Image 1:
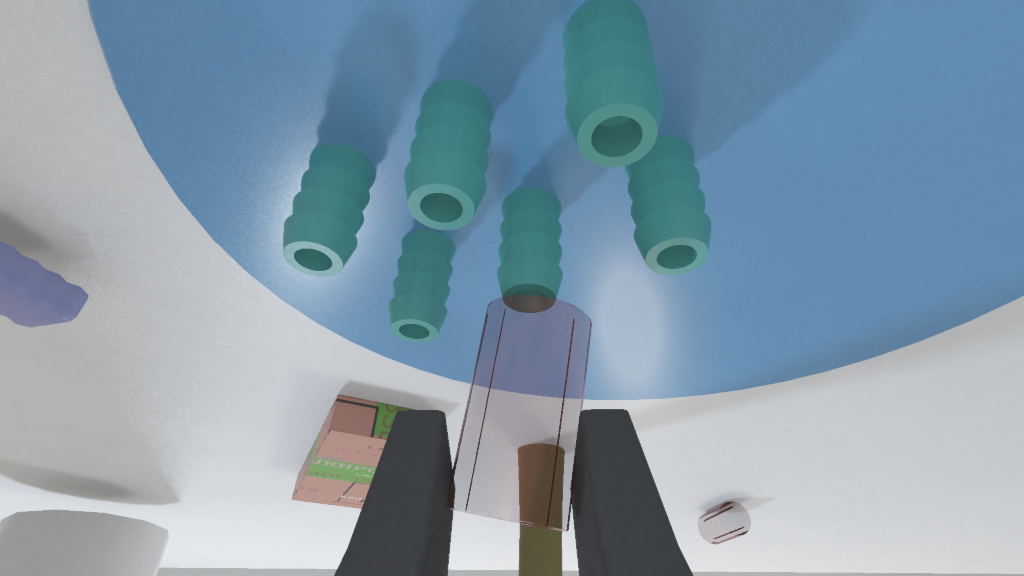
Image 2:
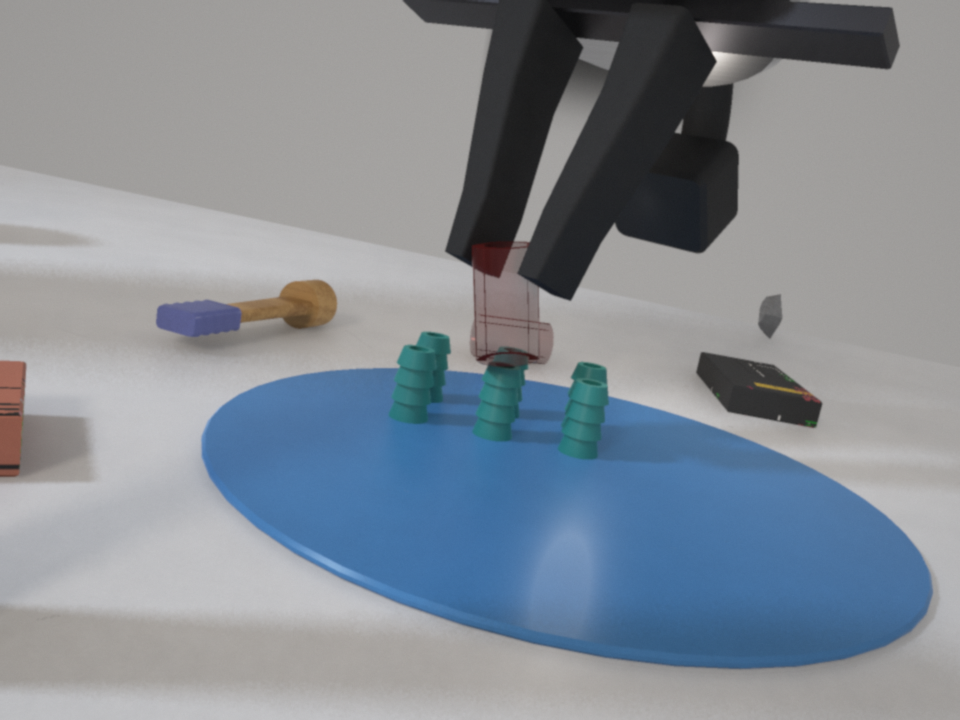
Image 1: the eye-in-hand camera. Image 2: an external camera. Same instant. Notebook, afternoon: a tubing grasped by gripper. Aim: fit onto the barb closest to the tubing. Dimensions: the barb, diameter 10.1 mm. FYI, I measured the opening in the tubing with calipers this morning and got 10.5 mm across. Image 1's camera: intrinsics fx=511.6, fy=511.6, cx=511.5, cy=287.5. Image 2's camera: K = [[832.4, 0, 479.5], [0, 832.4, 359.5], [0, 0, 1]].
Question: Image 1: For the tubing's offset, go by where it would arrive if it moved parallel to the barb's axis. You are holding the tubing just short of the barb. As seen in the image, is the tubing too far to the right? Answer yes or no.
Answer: Yes
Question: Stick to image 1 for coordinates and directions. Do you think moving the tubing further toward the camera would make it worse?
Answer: No
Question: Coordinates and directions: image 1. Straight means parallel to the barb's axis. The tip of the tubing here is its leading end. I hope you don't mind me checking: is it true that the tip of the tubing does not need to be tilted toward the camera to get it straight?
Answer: Yes
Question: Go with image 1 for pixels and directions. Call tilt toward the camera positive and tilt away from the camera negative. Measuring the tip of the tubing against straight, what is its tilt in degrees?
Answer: +9°
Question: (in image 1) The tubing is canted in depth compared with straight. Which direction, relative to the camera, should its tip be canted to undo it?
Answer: Away from the camera
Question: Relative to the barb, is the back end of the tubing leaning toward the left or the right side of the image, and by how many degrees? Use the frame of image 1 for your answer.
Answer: Toward the left side, 8 degrees
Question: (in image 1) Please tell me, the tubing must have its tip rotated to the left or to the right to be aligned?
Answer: To the left.
